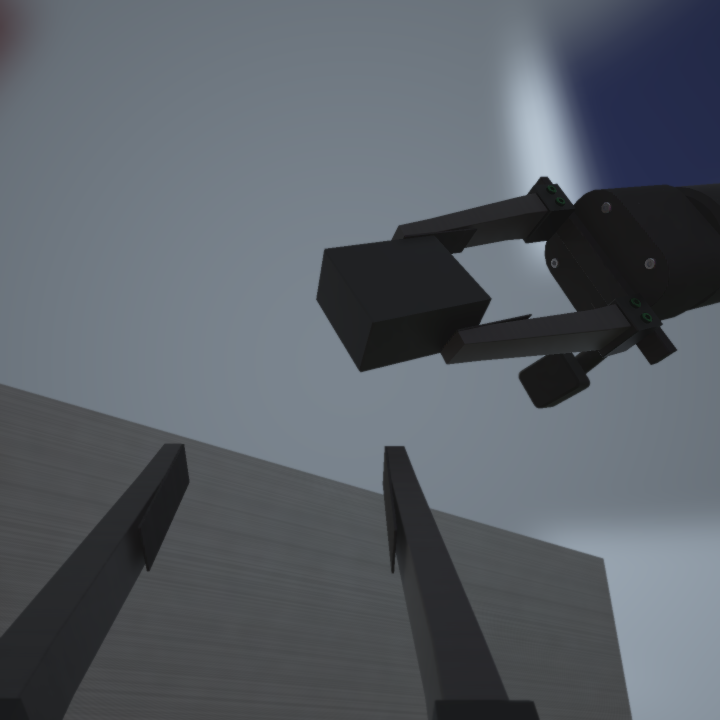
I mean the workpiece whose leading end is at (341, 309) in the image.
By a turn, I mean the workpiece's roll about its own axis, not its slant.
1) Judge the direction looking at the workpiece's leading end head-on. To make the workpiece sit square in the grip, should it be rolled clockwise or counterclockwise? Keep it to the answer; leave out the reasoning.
clockwise

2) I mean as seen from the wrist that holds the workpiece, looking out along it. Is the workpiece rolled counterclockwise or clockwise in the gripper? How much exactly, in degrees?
13 degrees clockwise

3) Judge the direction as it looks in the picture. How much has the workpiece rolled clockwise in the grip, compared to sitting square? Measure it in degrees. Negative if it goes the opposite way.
-13
